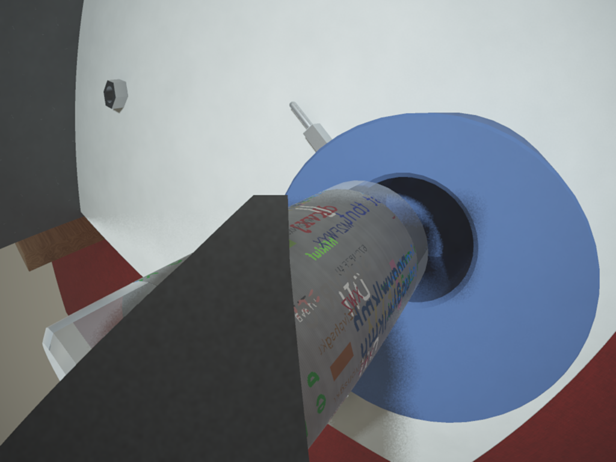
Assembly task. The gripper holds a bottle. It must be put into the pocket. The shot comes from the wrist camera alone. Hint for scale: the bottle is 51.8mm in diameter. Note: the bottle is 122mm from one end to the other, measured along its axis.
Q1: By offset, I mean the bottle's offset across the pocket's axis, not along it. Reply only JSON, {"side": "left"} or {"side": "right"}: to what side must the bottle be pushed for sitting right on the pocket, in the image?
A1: {"side": "right"}

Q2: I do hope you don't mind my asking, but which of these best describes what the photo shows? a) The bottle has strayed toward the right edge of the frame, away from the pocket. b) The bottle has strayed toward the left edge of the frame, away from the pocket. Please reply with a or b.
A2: b
